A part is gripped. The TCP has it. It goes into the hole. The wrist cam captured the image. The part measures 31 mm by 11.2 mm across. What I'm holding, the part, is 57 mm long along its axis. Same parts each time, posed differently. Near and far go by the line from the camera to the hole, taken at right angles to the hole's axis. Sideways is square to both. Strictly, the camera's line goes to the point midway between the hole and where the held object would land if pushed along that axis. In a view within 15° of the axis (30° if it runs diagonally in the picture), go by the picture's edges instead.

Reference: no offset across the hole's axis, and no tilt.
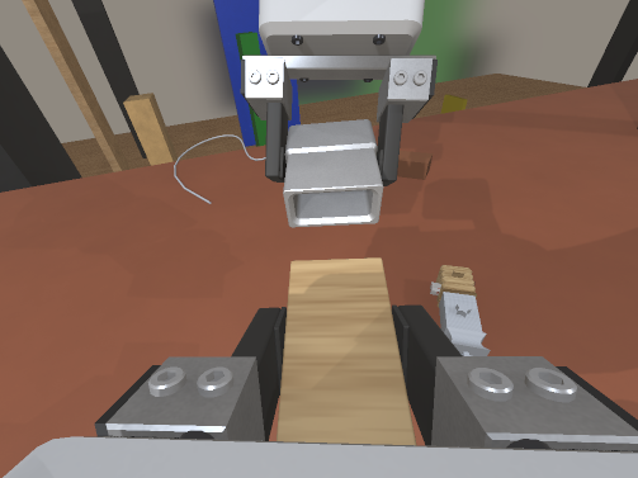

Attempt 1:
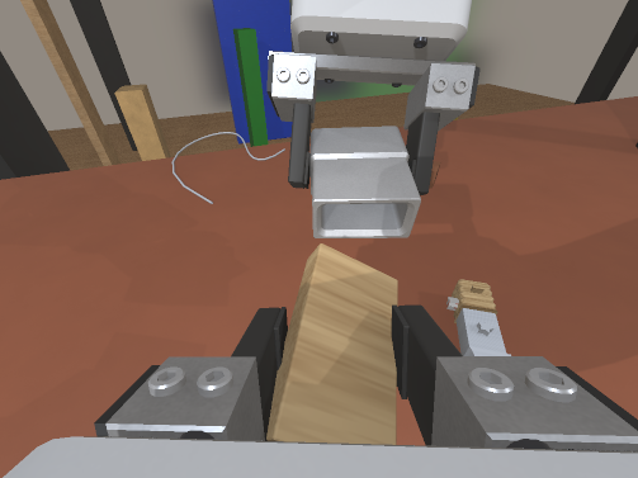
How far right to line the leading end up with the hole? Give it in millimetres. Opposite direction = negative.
6
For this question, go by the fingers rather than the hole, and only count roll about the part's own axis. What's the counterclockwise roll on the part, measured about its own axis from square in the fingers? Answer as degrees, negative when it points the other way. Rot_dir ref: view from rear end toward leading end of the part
-30
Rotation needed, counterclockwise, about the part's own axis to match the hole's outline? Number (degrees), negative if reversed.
27
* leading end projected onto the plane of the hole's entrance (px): (347, 223)
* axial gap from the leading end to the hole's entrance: 24 mm

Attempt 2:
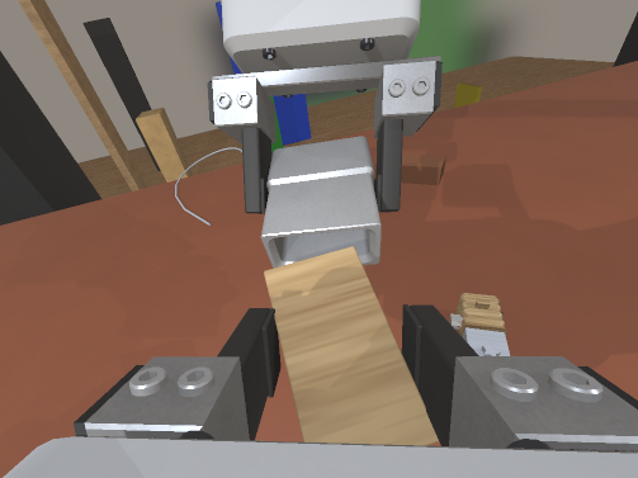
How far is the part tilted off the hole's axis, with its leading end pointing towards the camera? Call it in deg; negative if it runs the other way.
10
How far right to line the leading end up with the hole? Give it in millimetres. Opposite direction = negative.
4
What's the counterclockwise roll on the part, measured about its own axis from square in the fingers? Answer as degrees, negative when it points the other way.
-2
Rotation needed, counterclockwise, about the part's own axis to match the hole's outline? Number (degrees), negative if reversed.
5
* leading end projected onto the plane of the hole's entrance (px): (310, 250)
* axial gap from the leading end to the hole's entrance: 7 mm

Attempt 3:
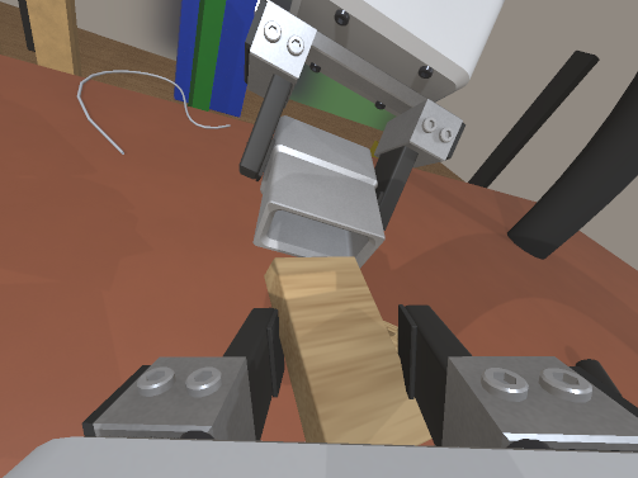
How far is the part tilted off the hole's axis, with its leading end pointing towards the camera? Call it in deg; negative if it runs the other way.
11
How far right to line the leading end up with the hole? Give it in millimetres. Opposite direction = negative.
2
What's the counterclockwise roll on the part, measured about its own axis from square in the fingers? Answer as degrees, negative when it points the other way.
-30
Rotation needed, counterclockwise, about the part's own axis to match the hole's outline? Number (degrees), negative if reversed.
2
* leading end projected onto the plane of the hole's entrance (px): (311, 253)
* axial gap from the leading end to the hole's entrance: 6 mm

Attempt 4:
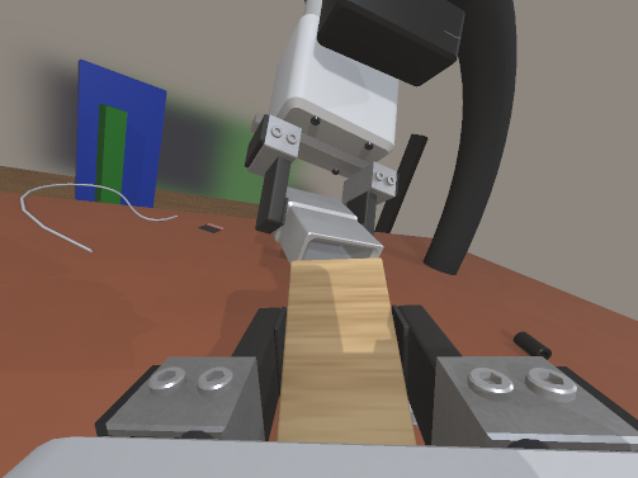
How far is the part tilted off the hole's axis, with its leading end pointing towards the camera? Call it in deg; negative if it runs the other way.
3
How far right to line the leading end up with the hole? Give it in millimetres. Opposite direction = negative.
4
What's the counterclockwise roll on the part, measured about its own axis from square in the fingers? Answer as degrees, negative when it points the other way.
0
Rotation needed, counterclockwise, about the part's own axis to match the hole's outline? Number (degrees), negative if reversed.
-28
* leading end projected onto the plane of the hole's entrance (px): (314, 237)
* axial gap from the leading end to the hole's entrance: 23 mm
